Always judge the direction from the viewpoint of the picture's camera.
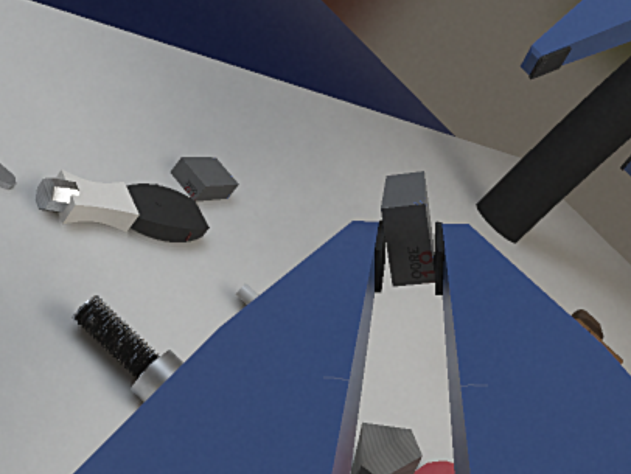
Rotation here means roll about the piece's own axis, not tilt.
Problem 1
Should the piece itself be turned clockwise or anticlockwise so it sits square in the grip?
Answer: clockwise

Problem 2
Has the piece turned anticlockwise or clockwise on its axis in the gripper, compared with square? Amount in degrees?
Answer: anticlockwise, 9 deg
